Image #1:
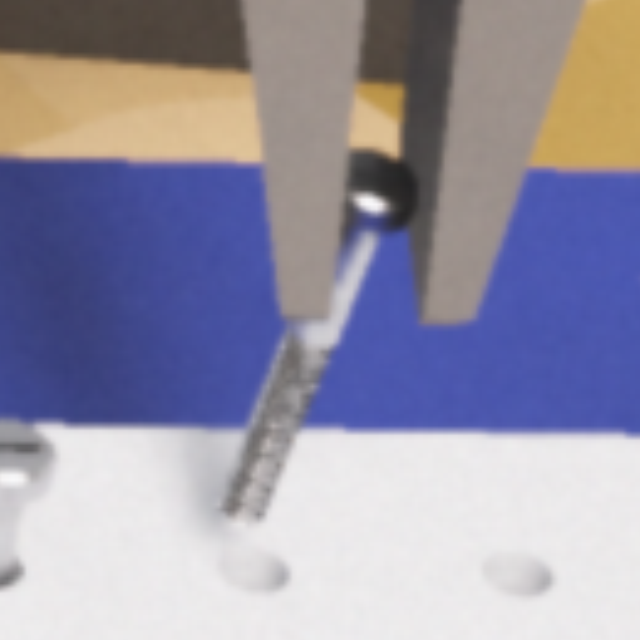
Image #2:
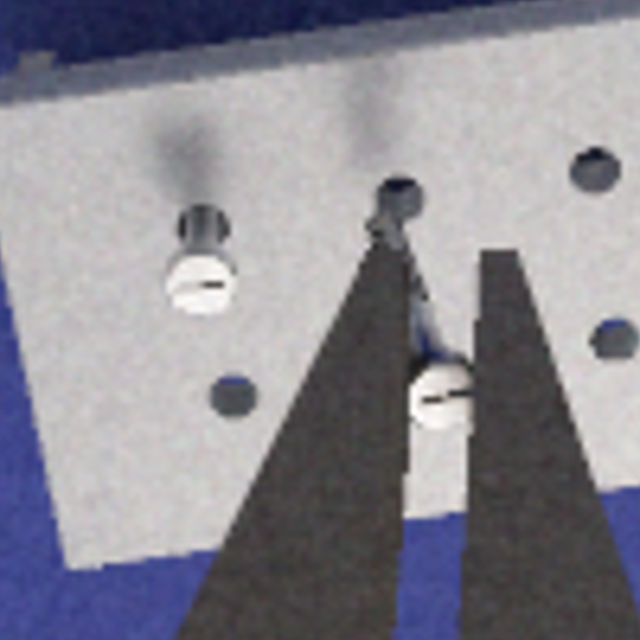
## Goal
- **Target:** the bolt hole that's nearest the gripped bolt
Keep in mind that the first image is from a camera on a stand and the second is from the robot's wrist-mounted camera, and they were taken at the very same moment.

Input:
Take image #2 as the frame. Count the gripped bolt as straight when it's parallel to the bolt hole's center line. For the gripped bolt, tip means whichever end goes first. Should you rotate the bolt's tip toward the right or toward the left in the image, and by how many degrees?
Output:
Toward the right, 7.6°

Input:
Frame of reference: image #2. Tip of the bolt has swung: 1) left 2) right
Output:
1
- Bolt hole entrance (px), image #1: [253, 570]
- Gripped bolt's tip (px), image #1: [240, 510]
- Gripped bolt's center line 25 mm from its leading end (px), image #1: [374, 179]
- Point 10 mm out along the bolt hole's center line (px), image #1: [283, 439]
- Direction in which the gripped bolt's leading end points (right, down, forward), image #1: [-0.23, 0.75, 0.63]
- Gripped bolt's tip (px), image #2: [382, 225]
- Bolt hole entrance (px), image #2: [399, 199]
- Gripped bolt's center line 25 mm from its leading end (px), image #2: [442, 395]
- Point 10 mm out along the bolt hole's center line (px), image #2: [405, 262]
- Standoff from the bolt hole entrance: 4.3 mm
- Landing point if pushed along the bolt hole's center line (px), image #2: [380, 199]
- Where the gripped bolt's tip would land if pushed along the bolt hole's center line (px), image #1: [228, 566]

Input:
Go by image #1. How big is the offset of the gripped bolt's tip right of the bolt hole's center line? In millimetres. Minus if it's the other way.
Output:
-1.5
